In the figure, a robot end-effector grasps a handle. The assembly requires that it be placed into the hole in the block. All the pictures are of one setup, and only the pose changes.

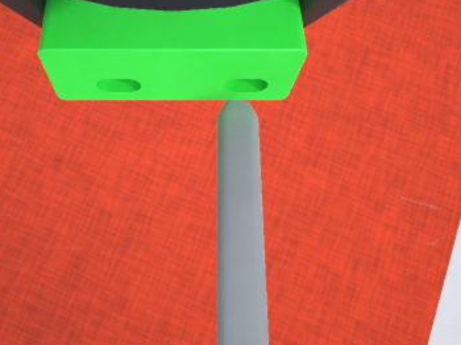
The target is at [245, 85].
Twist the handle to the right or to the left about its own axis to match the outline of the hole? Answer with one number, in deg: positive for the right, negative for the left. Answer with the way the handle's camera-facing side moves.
0
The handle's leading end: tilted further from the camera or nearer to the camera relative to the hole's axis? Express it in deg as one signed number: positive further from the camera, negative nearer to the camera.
1
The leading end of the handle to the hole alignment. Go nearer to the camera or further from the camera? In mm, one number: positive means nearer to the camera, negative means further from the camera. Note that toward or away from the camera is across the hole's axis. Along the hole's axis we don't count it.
-0.5
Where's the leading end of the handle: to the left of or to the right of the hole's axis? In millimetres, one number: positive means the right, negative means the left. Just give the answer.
-2.4
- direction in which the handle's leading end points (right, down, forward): [0.05, -0.87, 0.48]

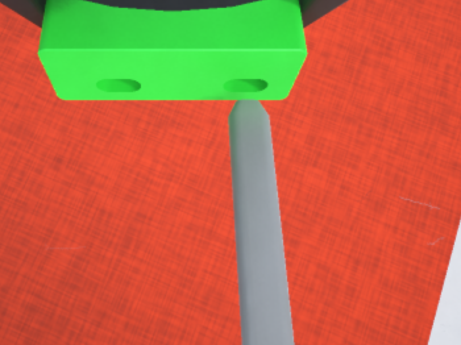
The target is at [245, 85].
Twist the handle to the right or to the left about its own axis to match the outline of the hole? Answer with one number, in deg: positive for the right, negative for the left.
0
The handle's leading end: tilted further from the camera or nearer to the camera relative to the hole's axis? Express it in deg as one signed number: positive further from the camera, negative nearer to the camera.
0
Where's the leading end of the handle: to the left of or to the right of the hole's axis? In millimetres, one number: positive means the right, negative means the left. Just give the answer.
0.1
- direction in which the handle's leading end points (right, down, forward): [0.00, -0.88, 0.48]

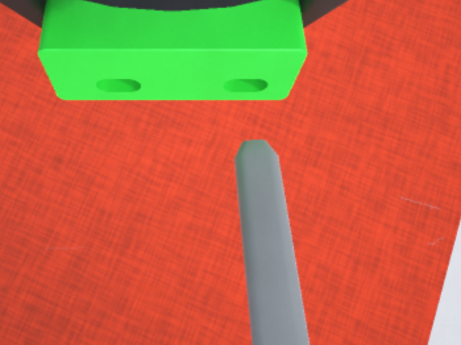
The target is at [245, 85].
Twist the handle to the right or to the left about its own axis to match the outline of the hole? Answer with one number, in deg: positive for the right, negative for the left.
5
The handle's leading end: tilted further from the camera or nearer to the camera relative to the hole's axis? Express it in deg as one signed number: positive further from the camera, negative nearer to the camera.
10
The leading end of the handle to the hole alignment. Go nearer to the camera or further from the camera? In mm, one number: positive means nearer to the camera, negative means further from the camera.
-1.3
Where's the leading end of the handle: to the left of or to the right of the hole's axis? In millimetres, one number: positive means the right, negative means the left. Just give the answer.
0.9
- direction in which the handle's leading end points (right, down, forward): [0.00, -0.78, 0.62]

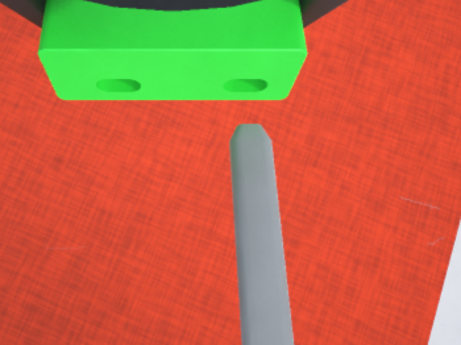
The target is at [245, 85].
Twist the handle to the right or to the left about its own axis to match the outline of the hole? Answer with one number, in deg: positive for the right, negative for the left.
0
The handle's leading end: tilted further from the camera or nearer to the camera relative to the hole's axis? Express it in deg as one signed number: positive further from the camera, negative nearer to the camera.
0
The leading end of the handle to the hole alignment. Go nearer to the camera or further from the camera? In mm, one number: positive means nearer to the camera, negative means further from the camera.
0.0
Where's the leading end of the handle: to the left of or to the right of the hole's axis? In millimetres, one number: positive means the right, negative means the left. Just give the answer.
0.0
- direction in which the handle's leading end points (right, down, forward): [0.00, -0.88, 0.48]

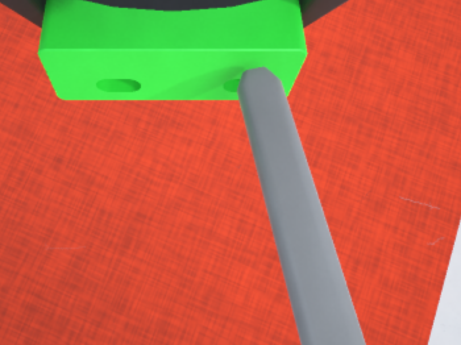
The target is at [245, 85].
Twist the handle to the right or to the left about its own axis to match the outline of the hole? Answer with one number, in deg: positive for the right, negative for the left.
9
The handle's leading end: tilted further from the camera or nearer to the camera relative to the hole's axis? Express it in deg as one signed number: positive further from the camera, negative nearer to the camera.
2
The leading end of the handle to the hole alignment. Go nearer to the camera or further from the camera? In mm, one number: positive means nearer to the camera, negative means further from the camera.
-11.9
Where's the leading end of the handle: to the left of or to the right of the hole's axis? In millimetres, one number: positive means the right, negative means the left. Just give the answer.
2.5
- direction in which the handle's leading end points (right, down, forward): [-0.14, -0.84, 0.53]

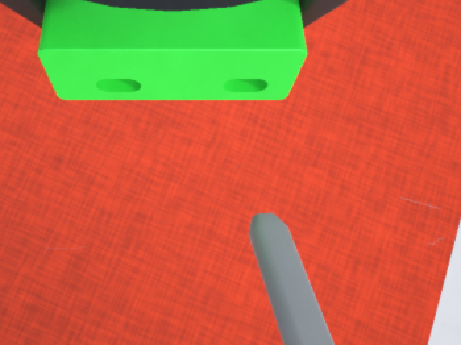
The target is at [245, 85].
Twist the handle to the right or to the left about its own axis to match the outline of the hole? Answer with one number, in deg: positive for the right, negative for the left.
-13
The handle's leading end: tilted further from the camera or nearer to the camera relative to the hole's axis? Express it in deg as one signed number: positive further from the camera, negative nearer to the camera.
17
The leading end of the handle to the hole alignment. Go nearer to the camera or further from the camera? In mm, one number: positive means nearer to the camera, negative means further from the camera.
12.5
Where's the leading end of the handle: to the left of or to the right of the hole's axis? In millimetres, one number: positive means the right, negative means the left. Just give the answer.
1.5
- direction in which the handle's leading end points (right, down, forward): [-0.17, -0.67, 0.72]

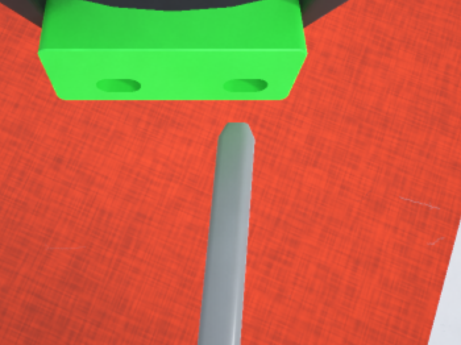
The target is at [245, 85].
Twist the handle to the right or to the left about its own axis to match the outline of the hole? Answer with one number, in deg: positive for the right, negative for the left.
29
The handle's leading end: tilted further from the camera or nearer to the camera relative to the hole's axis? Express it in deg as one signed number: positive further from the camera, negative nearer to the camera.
-8
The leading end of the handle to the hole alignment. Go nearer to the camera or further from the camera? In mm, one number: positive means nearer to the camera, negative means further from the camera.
10.9
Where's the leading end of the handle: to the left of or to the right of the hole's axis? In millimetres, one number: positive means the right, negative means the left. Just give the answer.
-2.9
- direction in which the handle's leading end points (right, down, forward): [0.13, -0.94, 0.33]

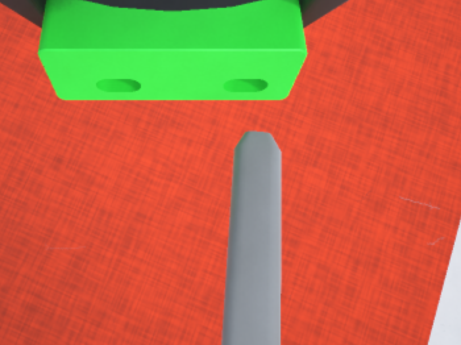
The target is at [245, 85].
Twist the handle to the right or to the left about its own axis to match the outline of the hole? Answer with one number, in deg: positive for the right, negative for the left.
3
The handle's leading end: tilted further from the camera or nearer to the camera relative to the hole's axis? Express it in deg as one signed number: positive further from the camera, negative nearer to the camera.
6
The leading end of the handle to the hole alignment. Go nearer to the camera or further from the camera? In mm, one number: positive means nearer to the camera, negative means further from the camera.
-7.8
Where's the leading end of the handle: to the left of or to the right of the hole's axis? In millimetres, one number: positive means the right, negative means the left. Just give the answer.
1.9
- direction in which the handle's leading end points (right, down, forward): [0.13, -0.83, 0.54]
